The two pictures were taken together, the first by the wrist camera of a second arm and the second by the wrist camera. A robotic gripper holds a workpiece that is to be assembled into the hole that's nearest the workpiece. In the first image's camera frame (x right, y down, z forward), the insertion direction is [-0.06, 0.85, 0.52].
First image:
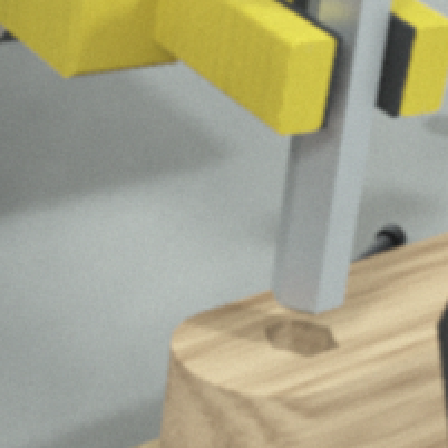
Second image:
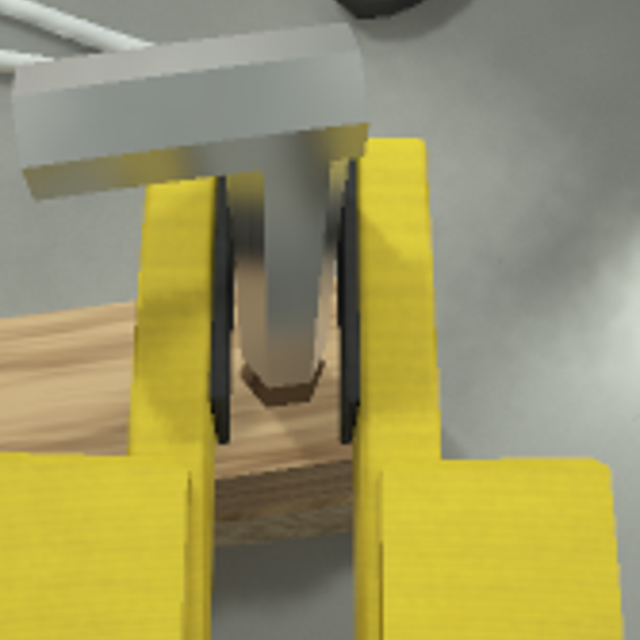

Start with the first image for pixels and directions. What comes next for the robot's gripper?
It's lined up and straight, so push it straight in.
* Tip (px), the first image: (305, 299)
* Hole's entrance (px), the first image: (300, 337)
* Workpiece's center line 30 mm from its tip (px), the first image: (340, 62)
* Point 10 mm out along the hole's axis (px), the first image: (311, 264)
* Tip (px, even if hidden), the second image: (283, 351)
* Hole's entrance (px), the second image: (282, 369)
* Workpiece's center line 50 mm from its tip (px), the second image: (288, 99)
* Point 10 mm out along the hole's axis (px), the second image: (282, 336)
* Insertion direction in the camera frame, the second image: [-0.03, 0.43, 0.90]
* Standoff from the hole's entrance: 5.3 mm
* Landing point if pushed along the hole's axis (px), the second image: (283, 368)
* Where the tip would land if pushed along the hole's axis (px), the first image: (300, 337)
